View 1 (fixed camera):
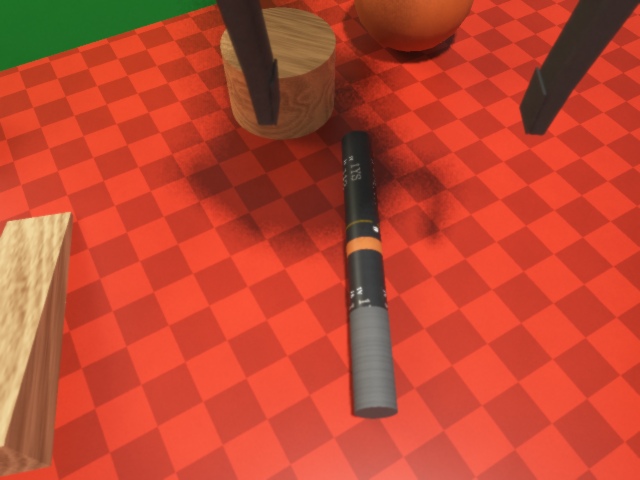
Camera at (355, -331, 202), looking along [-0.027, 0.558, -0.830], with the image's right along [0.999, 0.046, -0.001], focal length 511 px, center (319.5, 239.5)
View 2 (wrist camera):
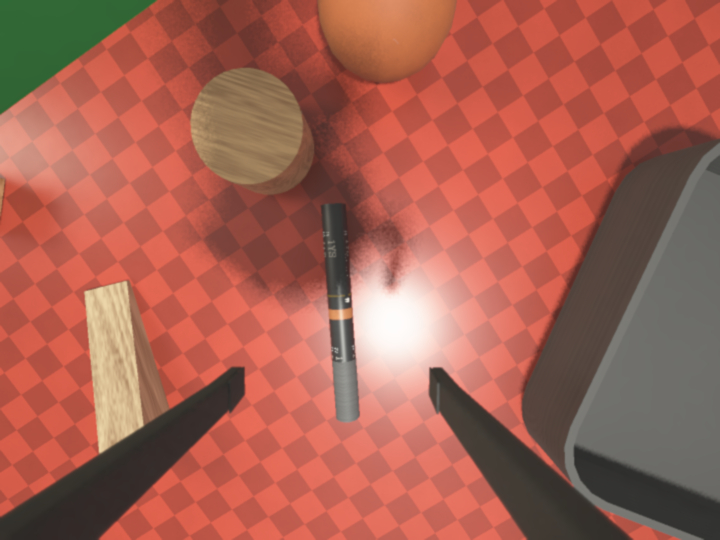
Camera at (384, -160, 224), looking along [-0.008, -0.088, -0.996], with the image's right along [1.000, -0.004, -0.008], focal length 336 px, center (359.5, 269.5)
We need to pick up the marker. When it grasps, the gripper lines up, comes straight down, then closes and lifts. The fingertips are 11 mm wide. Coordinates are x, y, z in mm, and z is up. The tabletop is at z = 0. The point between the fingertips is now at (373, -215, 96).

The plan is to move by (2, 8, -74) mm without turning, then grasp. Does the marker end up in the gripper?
No
